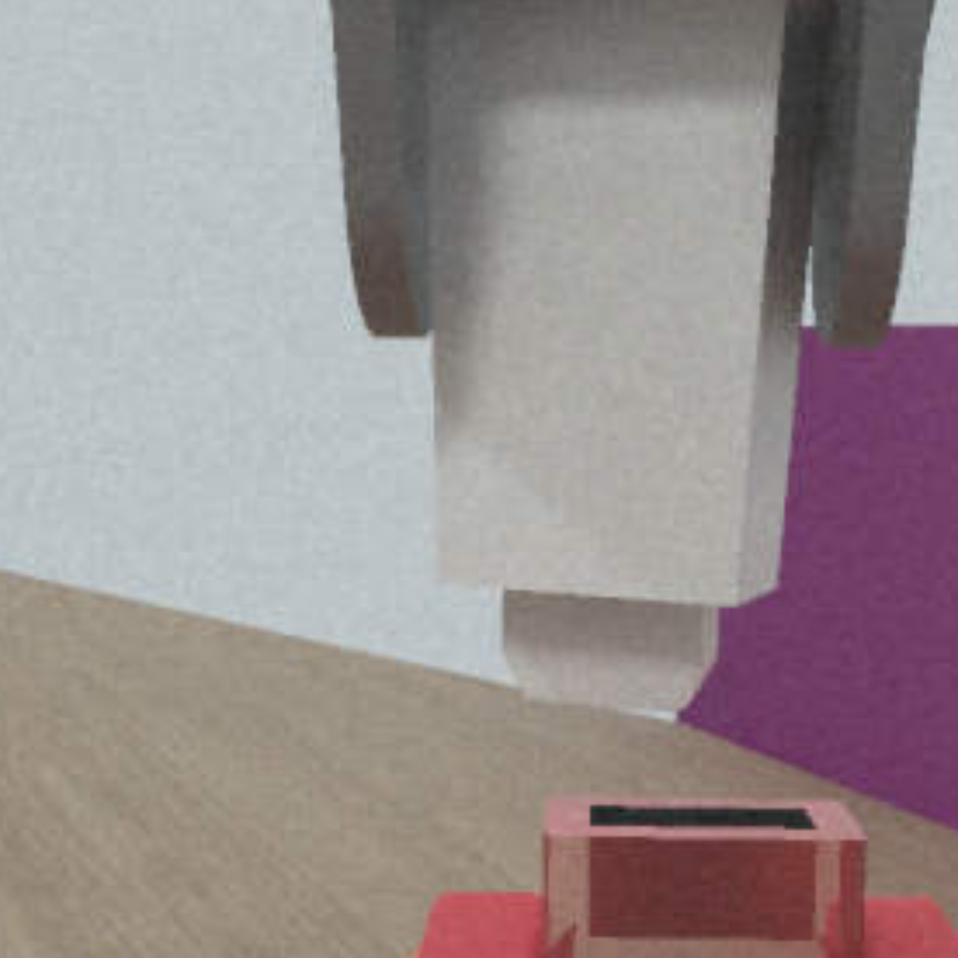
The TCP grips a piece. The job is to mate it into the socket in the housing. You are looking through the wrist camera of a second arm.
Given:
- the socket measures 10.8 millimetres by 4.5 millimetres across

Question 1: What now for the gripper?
Tilt the piece's rear end 2° to the far side, pivoting on its tip. Turn it 18° counterclockwise, as seen from its rear end. Shift the piece 5 mm right and 3 mm to the far side. Then slide it straight in.

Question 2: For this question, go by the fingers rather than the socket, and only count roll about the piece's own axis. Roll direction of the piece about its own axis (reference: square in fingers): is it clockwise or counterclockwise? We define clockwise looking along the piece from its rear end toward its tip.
clockwise

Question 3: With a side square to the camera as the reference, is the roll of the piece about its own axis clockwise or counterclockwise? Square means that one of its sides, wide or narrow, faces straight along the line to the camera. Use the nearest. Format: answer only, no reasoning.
clockwise

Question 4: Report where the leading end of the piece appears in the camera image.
[607, 701]

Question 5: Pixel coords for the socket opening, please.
[700, 817]

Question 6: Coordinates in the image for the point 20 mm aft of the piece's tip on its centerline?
[624, 263]

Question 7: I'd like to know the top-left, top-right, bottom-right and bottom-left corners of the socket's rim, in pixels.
[590, 805], [804, 808], [817, 829], [589, 826]

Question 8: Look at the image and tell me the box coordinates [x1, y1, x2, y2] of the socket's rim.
[589, 805, 817, 829]

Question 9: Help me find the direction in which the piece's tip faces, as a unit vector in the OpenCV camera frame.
[-0.04, 0.99, 0.12]

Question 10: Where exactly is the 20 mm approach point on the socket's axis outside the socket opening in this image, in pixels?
[710, 405]

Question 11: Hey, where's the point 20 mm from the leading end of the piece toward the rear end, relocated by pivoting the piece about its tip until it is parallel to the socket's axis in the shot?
[615, 265]

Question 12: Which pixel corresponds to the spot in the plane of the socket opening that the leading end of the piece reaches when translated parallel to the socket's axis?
[605, 830]
